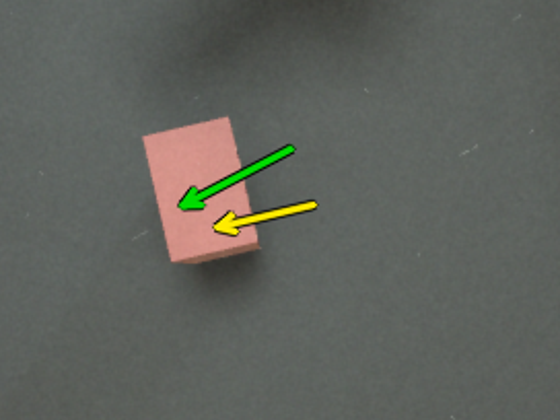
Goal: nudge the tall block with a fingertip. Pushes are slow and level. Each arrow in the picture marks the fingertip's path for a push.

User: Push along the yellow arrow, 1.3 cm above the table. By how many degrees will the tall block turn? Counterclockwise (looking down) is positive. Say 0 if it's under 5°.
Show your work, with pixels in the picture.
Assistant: The push goes from [313, 204] to [217, 227].
In the picture, it goes mostly left.
The center of mass is at [209, 199]. Projected to the push's height, it's at [214, 206].
The push's line passes below the center of mass.
Pushing left, below the center of mass, turns it clockwise.
Answer: -31
